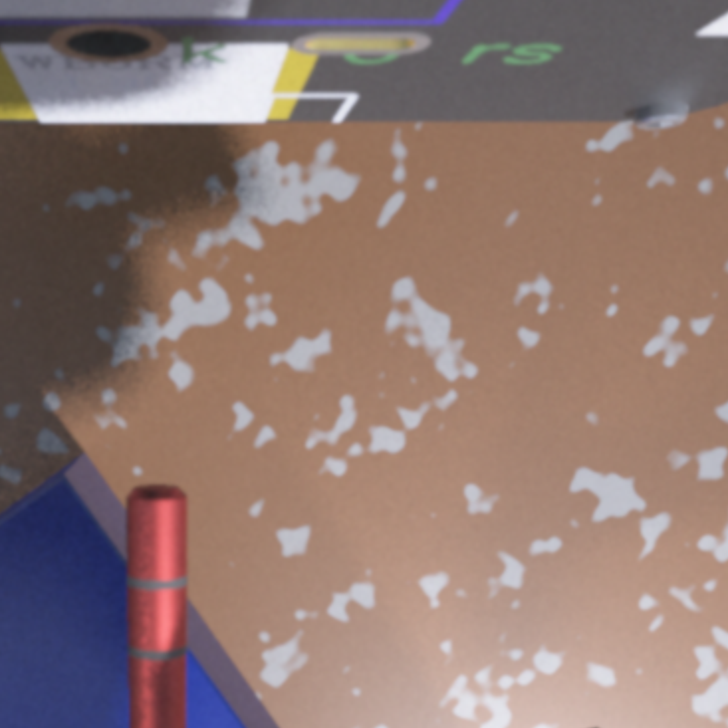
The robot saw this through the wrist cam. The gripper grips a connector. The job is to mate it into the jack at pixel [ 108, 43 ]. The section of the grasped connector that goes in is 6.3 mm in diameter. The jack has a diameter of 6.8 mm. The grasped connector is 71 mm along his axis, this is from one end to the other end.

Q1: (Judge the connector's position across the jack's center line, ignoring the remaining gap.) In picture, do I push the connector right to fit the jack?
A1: No

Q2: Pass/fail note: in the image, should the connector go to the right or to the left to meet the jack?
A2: To the left

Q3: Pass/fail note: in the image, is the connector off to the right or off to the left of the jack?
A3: Off to the right

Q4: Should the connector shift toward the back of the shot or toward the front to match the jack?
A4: Toward the front

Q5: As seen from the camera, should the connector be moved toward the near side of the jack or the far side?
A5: near
